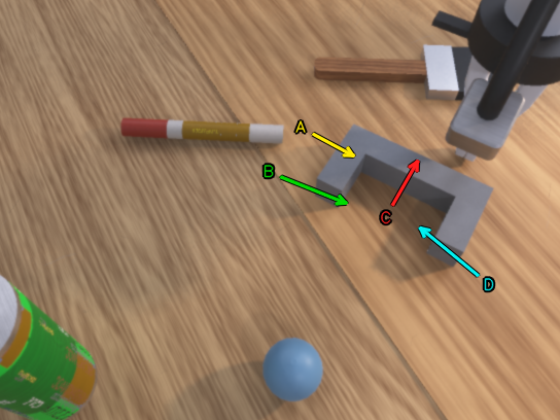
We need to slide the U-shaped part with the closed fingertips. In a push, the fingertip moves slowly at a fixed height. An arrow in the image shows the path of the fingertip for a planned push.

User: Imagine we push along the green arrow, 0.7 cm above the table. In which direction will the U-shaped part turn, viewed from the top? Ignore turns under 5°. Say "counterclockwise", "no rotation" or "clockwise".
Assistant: counterclockwise
